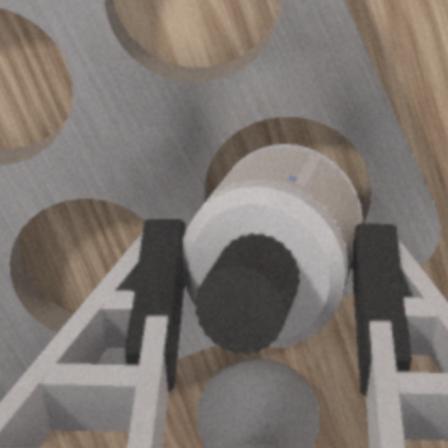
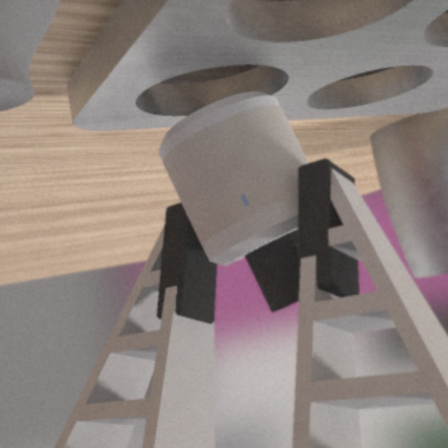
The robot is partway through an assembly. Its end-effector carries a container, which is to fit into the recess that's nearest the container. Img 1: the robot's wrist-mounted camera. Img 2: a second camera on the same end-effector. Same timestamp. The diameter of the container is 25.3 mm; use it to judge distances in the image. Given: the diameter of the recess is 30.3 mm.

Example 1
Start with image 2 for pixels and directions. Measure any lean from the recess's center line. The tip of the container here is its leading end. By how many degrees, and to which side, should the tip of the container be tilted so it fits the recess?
14° to the right
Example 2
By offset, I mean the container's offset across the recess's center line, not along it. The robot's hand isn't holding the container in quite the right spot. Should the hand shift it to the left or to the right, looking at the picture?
It should shift it to the right.
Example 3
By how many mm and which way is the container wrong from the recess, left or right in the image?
0.9 mm left
